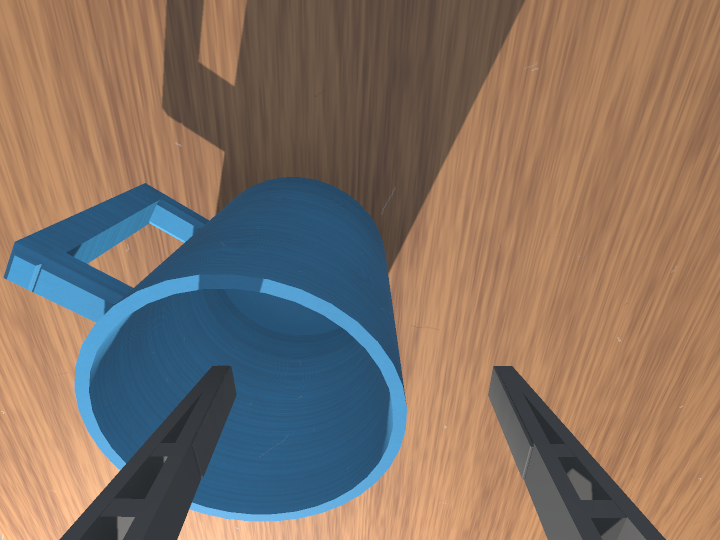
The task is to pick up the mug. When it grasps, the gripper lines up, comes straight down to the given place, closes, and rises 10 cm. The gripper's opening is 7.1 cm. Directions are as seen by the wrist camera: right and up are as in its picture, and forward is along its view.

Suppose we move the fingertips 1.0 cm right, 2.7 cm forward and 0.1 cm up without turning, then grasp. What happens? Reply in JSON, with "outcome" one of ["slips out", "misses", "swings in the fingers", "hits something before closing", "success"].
{"outcome": "success"}

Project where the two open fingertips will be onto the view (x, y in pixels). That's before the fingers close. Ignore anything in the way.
(289, 356) and (494, 356)

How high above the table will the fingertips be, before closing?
6.3 cm
